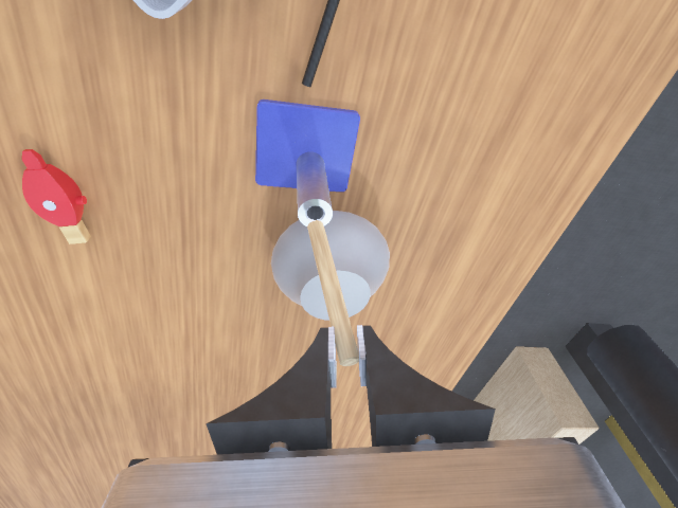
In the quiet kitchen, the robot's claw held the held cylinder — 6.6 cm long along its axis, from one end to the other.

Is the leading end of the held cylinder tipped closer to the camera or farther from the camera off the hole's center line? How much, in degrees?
Closer, 14°

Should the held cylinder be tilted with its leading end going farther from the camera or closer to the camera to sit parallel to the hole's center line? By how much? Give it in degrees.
Farther, 14°

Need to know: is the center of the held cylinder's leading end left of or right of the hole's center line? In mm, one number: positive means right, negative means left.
-1

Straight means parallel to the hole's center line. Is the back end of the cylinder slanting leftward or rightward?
It slants rightward.

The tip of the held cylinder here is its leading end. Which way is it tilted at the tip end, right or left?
left
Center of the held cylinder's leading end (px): (315, 225)
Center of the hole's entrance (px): (315, 213)
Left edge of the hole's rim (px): (307, 214)
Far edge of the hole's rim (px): (316, 220)
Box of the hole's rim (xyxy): [307, 206, 323, 220]
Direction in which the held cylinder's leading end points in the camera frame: [-0.22, -0.78, 0.58]
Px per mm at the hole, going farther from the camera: 1.8
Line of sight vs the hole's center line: 33°

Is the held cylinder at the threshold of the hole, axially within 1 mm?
No
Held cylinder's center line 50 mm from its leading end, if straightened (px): (323, 306)
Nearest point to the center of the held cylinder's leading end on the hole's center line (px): (316, 222)
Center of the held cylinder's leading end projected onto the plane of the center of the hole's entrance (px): (314, 216)
